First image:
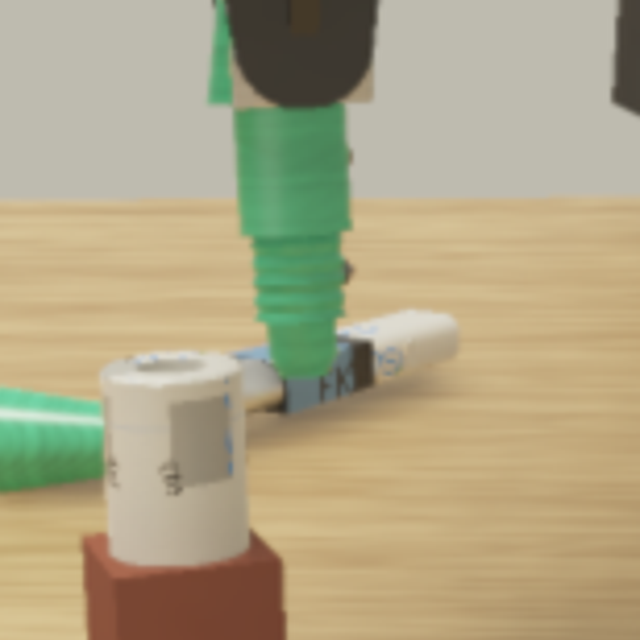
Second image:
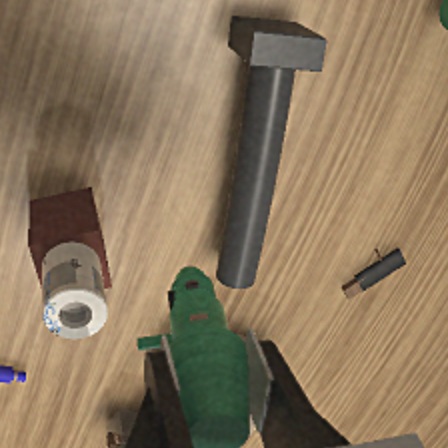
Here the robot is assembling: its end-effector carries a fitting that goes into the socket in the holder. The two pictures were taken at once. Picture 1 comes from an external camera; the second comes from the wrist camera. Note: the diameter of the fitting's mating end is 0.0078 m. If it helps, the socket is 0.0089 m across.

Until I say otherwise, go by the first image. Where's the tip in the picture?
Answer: (304, 375)

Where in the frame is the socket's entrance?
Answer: (171, 366)

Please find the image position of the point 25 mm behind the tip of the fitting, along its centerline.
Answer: (291, 153)

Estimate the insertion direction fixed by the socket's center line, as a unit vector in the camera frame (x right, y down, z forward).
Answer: [0.03, 0.99, 0.16]

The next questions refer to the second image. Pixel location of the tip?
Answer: (189, 274)

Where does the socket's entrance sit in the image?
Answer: (75, 315)

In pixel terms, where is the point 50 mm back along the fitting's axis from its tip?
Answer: (216, 430)

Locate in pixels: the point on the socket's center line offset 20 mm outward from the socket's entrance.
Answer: (80, 367)

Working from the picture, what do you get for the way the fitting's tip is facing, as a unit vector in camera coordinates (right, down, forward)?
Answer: [0.04, -0.56, 0.83]

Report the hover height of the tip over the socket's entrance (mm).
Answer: 4 mm

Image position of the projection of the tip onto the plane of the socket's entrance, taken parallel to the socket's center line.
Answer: (185, 265)

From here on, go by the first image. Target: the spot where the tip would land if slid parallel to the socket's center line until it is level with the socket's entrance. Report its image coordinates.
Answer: (305, 411)

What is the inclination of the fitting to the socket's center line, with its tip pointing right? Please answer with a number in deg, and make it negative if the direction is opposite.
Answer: 0.7

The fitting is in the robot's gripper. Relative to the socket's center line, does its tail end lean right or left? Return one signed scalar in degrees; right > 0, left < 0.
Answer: -0.7

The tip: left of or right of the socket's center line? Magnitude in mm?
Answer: right, 15 mm

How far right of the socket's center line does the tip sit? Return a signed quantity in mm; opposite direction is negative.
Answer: 15

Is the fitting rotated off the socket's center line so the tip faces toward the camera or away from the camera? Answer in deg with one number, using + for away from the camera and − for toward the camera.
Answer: -5.5

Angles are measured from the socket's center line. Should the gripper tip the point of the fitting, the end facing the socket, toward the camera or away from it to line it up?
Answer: Away from it

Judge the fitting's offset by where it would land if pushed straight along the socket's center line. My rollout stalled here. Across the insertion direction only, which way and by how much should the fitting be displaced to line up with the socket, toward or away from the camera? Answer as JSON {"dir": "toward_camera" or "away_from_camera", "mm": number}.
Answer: {"dir": "away_from_camera", "mm": 28}

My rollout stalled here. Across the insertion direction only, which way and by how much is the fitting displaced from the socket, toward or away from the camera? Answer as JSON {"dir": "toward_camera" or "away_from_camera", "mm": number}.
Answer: {"dir": "toward_camera", "mm": 28}

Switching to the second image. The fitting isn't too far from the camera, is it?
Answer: No, it isn't.

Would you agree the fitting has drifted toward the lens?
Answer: Yes
